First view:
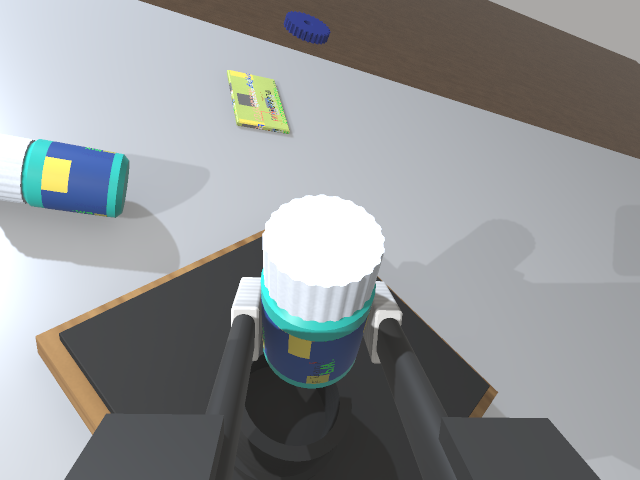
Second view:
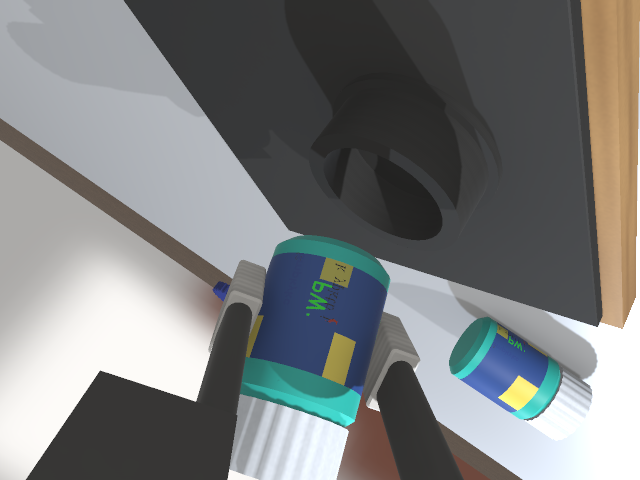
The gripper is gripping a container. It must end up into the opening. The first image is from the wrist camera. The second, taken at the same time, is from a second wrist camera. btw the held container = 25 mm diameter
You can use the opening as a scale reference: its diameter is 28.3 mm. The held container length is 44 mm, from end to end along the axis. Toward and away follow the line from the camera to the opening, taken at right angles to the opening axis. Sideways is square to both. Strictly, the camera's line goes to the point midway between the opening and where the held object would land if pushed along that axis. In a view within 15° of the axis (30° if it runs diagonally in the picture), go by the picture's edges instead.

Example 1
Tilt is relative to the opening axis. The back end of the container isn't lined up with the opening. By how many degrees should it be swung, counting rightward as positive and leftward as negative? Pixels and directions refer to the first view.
+12.0°
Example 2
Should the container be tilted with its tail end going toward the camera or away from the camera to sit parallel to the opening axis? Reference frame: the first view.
Away
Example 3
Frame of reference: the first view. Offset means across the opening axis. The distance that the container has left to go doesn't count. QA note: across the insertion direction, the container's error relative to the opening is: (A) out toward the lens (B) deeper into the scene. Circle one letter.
B
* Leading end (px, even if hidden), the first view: [310, 346]
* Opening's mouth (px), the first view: [292, 393]
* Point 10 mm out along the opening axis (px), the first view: [304, 377]
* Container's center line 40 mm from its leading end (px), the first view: [322, 251]
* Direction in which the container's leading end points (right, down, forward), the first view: [-0.08, 0.65, 0.75]
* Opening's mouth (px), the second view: [380, 197]
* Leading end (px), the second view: [334, 258]
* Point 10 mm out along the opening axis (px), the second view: [356, 233]
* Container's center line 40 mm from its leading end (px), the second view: [275, 454]
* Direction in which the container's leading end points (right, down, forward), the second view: [0.28, -0.89, 0.37]
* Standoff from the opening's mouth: 14.6 mm
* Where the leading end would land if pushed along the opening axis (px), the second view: [369, 206]
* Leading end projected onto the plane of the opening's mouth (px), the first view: [293, 371]
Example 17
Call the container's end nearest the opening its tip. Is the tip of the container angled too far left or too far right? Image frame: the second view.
Too far left
